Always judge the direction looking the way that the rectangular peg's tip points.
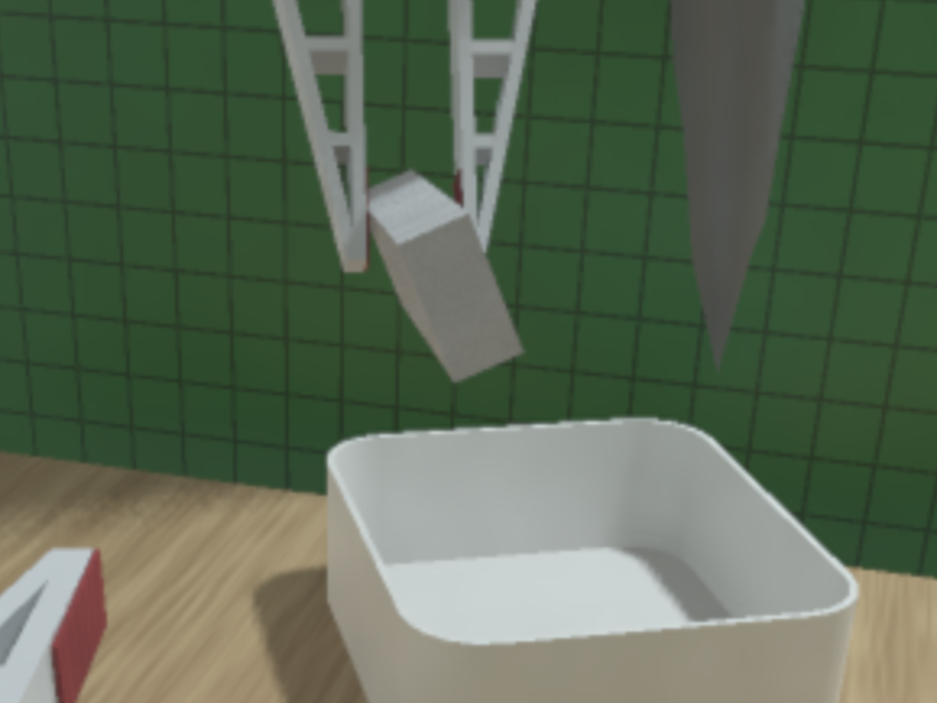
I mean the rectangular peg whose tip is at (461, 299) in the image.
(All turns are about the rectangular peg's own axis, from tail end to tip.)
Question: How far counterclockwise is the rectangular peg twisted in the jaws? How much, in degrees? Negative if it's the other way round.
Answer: -24.2
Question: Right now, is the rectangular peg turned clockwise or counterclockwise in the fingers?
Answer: clockwise
